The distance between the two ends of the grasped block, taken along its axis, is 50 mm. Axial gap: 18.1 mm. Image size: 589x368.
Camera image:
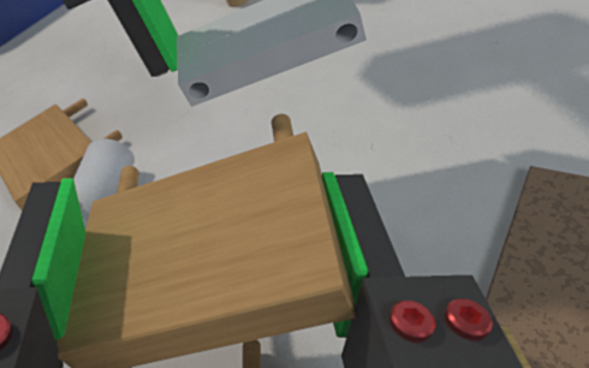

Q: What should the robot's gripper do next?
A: Swing the grasped block's rear end 3 degrees right and 4 degrees to the far side, pivoting on its leading end. Move the grasped block 20 mm right and 8 mm to the near side. Then push it straight in.

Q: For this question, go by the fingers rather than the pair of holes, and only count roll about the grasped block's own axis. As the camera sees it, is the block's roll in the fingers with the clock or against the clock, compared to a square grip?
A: against the clock

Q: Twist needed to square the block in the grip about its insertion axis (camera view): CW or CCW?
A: CW

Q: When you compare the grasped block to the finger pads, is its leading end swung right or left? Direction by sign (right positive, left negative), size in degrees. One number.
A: 2

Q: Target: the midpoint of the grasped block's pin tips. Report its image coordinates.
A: (202, 146)

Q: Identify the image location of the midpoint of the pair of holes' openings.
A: (270, 62)

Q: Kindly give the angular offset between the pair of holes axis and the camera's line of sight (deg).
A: 36

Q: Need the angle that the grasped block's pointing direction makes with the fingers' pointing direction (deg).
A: 3

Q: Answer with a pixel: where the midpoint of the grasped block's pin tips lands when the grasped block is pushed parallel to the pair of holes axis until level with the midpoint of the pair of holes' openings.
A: (198, 99)

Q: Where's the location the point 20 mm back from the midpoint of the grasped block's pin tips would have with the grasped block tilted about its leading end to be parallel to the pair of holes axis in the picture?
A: (207, 211)

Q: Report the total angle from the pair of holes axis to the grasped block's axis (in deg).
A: 5
